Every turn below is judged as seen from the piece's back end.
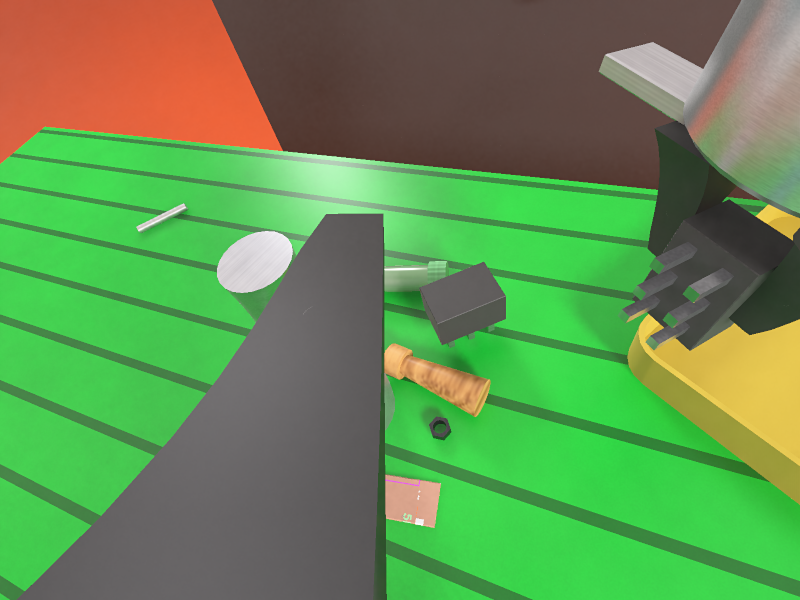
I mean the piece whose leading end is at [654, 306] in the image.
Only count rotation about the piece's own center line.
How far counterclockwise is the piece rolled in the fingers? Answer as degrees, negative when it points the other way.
-1.7
